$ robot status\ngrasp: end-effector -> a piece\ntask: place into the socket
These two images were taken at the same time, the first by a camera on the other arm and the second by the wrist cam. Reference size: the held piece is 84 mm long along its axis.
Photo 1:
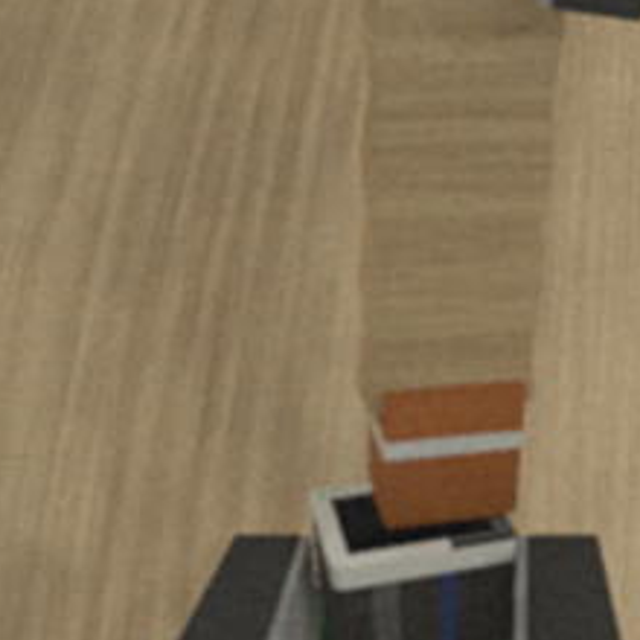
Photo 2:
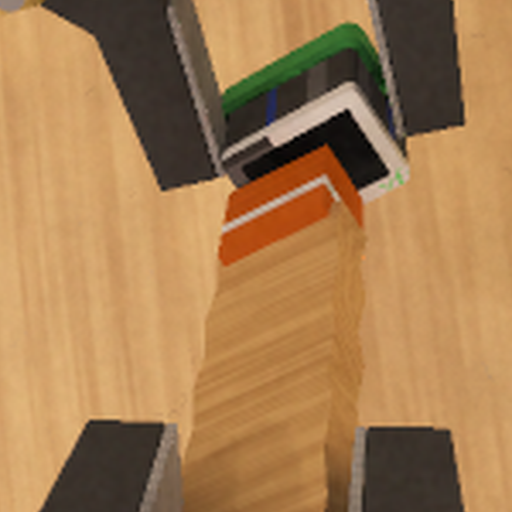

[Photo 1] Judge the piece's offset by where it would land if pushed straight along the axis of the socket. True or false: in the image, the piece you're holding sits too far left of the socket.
False
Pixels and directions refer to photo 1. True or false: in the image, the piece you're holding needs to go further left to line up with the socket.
True
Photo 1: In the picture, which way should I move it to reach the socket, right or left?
left
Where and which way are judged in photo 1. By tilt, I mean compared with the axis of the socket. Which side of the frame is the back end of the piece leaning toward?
Right
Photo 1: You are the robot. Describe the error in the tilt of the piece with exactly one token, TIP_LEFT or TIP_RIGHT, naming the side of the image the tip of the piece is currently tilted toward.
TIP_LEFT
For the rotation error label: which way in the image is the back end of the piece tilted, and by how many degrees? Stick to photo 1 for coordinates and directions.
Right, 3°
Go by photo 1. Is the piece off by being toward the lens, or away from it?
Away from the lens, 2.8 mm.
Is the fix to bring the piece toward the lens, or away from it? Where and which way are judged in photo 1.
Toward the lens, 2.8 mm.
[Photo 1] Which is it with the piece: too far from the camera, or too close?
Too far from the camera, 2.8 mm.
